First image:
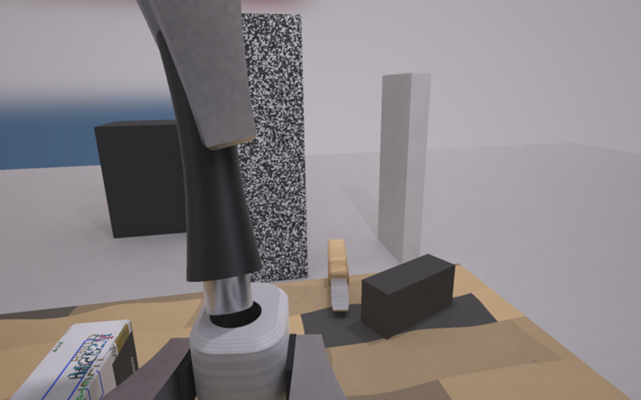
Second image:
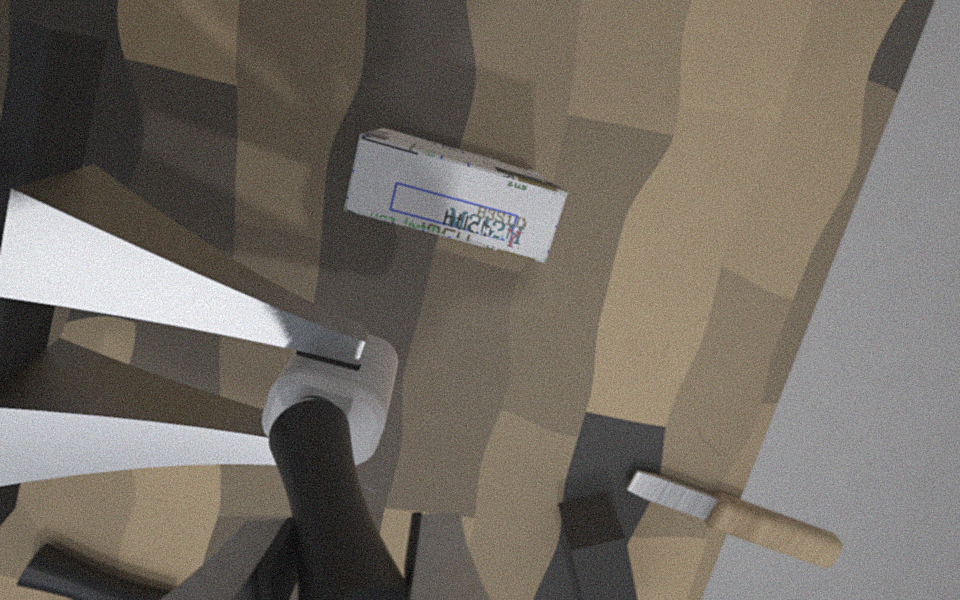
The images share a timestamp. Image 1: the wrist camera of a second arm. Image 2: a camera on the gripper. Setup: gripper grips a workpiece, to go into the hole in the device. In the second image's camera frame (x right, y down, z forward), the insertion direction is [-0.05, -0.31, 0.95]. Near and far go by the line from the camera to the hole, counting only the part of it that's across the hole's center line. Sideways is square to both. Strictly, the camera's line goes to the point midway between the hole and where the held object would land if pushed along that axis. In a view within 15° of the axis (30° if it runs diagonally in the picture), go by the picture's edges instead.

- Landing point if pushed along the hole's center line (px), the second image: x=308, y=413
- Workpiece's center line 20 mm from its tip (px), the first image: x=218, y=219
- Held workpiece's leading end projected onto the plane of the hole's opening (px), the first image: x=231, y=317

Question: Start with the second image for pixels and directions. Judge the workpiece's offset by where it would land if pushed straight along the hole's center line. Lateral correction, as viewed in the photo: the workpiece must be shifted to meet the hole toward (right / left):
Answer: Right

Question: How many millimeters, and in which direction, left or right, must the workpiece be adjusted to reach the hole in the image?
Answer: 2 mm, right
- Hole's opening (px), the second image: x=314, y=418
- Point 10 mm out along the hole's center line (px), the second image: x=303, y=442
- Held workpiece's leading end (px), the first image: x=230, y=308
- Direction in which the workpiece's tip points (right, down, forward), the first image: [0.14, 0.99, -0.03]
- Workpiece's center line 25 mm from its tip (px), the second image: x=322, y=481
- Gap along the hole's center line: 2 mm

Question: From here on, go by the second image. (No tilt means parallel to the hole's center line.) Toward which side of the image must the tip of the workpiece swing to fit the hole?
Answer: Right
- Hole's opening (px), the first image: x=236, y=312
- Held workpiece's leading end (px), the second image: x=305, y=418
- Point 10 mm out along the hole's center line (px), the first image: x=232, y=273

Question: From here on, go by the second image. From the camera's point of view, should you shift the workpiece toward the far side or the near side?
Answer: The far side

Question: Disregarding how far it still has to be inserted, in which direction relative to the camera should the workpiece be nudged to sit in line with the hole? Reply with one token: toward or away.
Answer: away
